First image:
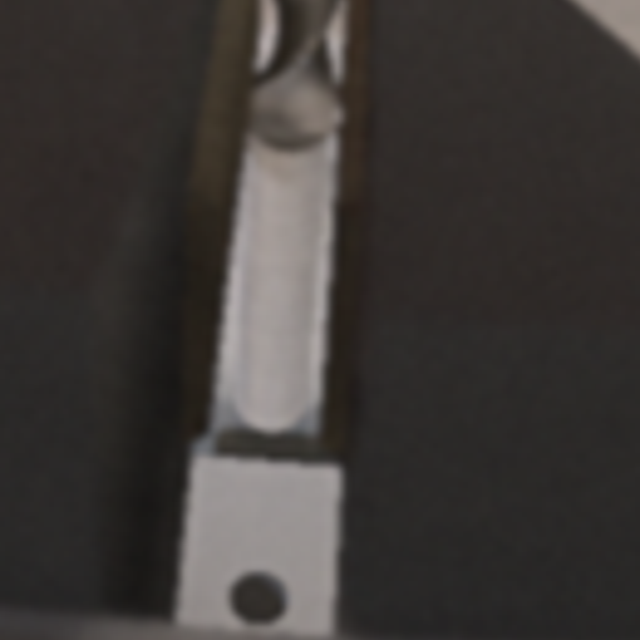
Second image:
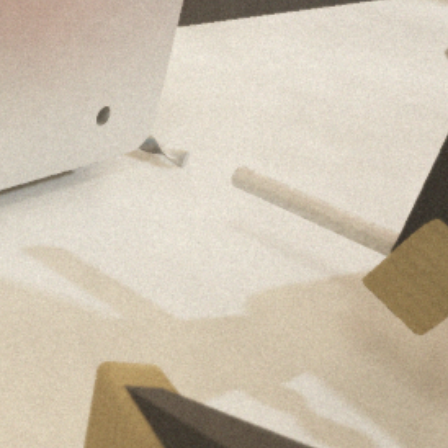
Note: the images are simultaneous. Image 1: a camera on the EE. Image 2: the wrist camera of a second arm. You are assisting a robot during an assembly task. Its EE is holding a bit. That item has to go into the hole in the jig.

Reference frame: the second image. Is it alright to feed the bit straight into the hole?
Yes. It's lined up and straight, so push it straight in.
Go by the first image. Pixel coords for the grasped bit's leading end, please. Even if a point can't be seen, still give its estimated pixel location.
(270, 401)
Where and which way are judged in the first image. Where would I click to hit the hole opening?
(258, 598)
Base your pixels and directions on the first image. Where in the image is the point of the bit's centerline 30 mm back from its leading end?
(289, 126)
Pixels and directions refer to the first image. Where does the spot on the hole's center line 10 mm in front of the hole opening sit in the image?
(261, 548)
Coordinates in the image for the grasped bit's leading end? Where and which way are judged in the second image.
(237, 175)
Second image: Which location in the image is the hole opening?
(103, 116)
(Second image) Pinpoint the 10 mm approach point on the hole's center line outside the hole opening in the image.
(139, 132)
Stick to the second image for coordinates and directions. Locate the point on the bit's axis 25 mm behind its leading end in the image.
(363, 231)
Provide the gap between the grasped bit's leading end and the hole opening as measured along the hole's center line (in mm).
33.7 mm
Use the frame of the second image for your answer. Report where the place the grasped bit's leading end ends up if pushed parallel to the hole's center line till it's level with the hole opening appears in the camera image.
(103, 115)
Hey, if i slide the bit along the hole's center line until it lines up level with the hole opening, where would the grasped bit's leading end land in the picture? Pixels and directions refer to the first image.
(259, 599)
